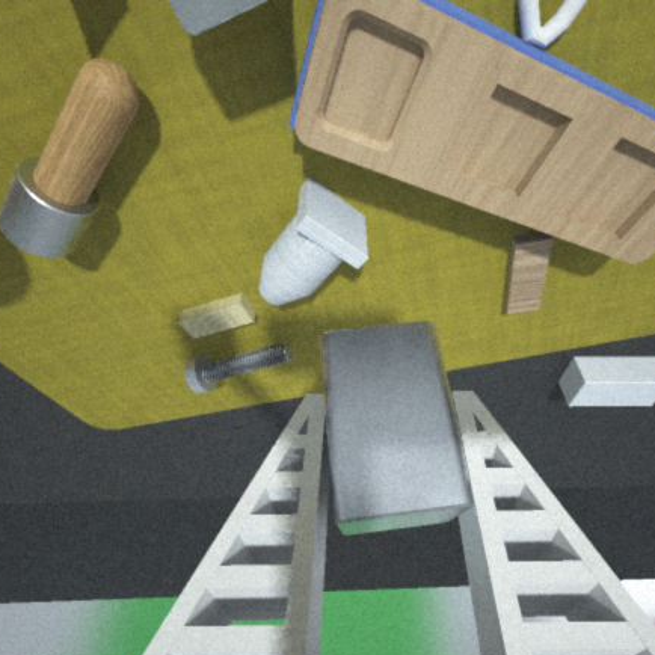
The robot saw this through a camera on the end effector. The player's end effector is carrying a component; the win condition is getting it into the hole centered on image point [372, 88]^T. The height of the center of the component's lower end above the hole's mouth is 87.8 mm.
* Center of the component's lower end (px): (376,357)
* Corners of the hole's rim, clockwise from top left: (352,14), (428,50), (388,148), (320,122)
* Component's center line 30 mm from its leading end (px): (397,497)
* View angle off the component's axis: 65°
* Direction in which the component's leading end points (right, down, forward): [-0.12, -0.90, 0.42]
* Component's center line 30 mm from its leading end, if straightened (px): (385,487)
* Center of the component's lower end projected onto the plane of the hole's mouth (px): (362,165)

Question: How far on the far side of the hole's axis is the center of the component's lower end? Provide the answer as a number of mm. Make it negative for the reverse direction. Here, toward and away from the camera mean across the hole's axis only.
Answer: 23.4

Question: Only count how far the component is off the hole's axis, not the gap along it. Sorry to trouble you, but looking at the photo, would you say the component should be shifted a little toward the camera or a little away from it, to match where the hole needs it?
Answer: toward

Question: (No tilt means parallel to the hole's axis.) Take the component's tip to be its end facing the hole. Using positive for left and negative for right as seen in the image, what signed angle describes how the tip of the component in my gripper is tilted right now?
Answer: 3°

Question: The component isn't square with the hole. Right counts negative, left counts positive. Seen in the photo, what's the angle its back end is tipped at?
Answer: -3°

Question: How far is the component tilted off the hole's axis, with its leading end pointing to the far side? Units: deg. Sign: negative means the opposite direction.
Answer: -15

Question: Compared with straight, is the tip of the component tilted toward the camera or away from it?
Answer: The tip is tilted 15° toward the camera.

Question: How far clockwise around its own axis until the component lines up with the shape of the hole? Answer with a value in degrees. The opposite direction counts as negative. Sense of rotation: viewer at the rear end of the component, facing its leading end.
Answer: 23

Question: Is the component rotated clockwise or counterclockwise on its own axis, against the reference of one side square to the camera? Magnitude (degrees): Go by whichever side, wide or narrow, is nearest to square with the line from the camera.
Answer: Clockwise, 5°
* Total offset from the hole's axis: 24.1 mm
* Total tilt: 15°
